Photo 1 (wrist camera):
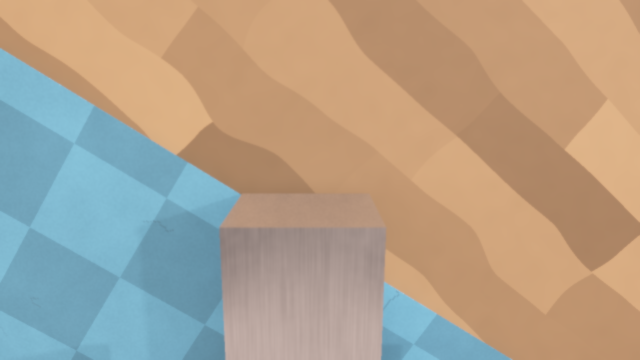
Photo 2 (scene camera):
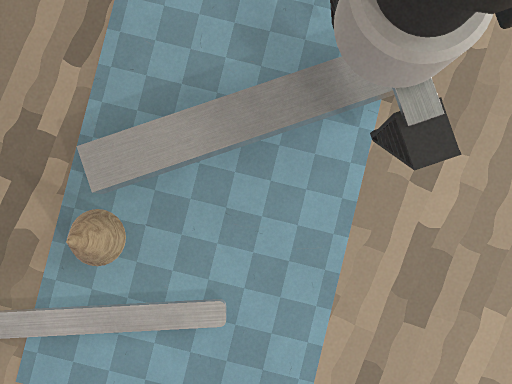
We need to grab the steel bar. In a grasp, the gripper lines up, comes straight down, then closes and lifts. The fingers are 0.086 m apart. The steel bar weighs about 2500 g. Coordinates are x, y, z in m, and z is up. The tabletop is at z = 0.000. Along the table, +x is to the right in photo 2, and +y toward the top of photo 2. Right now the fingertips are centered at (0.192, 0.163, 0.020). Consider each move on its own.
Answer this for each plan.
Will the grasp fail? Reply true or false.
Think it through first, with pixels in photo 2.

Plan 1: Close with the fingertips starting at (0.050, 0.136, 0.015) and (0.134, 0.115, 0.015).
Open fingertips: (177, 115) and (281, 141)
Their height above the table: 0.015 m
Way in: a finger hits the steel bar at (173, 114).
Answer: true

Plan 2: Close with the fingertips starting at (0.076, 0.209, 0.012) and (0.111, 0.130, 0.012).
Open fingertips: (210, 27) and (253, 123)
Their height above the table: 0.012 m
Way in: a finger hits the steel bar at (256, 118).
Answer: true
